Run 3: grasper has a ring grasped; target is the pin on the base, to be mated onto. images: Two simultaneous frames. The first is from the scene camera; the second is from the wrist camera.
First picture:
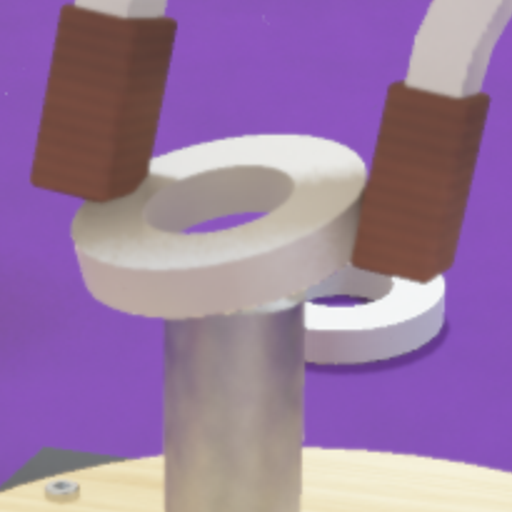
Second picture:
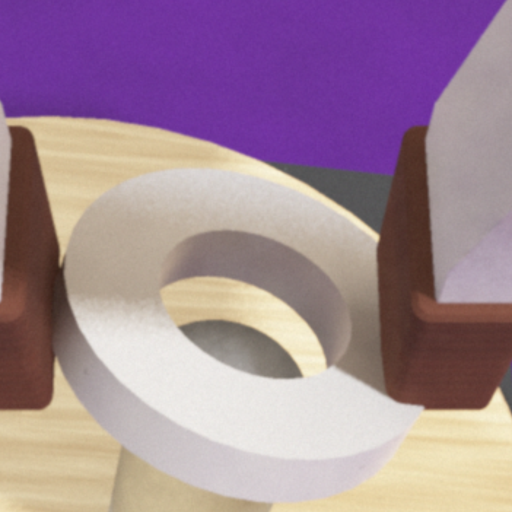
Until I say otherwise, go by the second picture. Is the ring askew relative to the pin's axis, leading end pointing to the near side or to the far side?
Near side

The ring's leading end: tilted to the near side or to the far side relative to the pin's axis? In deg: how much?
Near side, 14°

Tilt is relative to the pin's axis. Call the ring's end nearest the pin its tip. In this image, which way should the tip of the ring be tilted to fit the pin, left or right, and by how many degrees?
Right, 6 degrees

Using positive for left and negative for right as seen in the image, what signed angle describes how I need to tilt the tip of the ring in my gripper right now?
-6°

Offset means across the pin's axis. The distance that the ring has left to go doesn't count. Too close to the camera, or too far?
Too far.

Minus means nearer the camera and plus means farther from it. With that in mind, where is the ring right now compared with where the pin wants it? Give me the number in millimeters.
+2 mm
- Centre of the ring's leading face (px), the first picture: (229, 246)
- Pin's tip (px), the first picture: (235, 291)
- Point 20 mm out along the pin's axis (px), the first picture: (236, 139)
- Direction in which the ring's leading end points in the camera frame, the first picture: [0.16, 0.85, 0.50]
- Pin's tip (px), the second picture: (221, 394)
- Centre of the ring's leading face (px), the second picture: (234, 348)
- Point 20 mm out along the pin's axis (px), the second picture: (254, 286)
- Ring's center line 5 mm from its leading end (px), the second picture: (250, 314)
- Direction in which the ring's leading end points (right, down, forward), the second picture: [-0.30, 0.67, 0.67]
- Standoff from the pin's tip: 7 mm
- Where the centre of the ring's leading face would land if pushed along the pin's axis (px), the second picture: (224, 380)
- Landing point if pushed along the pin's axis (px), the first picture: (229, 295)
